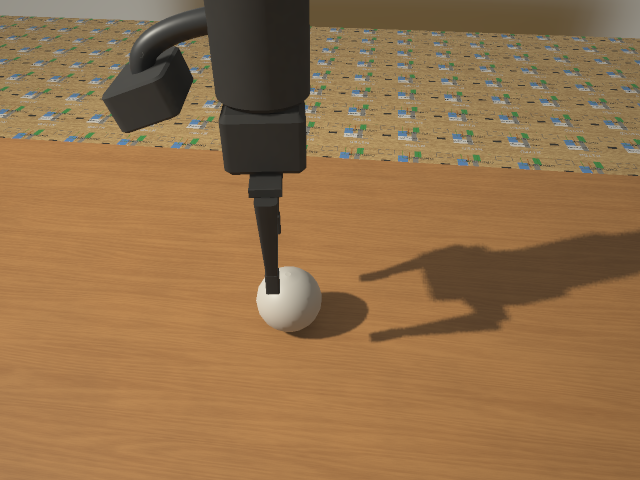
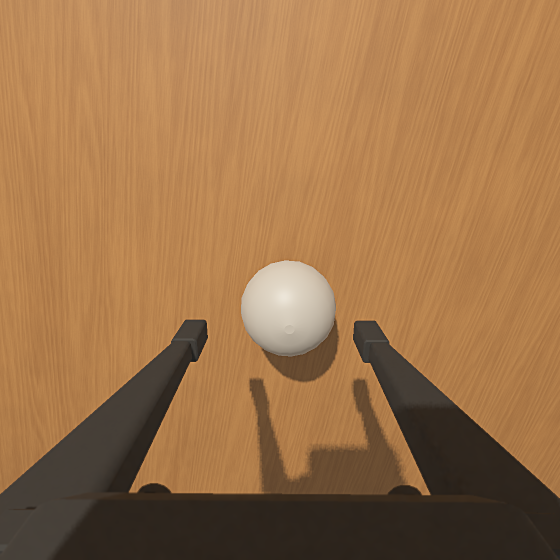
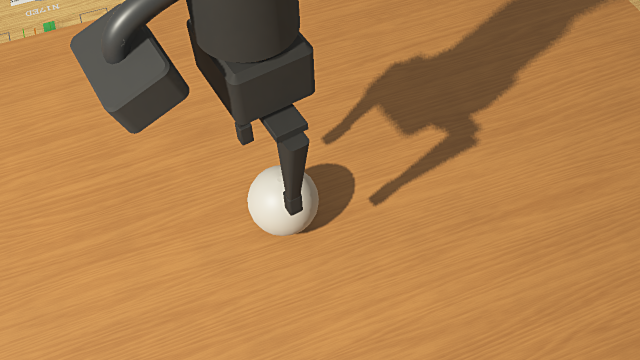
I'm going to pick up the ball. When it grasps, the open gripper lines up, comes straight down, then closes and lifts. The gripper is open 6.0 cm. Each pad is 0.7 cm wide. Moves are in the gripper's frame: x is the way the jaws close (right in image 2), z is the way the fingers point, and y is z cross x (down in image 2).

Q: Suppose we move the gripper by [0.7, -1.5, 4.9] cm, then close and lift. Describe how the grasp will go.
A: A finger catches its edge, and pushes it aside.
